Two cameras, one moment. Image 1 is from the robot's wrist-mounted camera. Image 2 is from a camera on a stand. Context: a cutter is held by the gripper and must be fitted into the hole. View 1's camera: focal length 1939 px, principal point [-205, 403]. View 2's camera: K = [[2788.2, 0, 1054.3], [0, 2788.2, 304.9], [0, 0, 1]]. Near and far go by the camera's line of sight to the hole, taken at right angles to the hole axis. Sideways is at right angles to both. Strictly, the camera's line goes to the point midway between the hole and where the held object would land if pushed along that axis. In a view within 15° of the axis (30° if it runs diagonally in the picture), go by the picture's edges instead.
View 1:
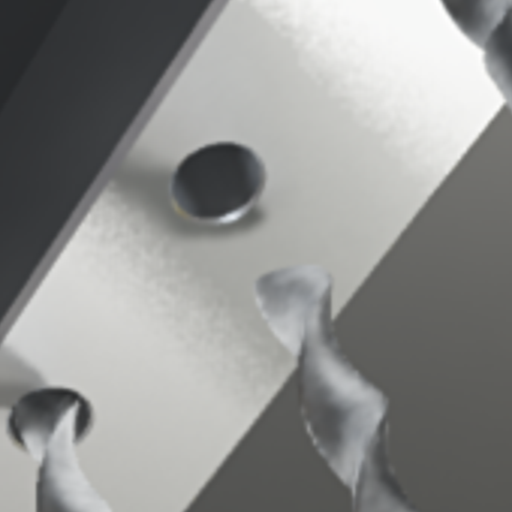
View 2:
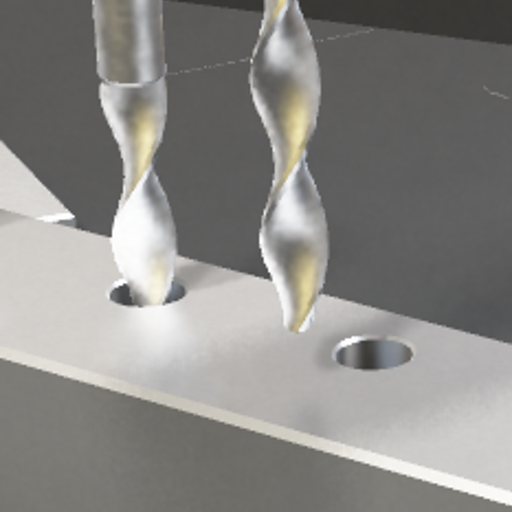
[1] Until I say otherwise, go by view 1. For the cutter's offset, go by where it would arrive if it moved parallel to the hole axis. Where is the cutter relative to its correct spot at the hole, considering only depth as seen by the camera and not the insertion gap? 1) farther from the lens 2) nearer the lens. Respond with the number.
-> 1

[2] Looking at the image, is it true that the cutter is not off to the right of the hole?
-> No
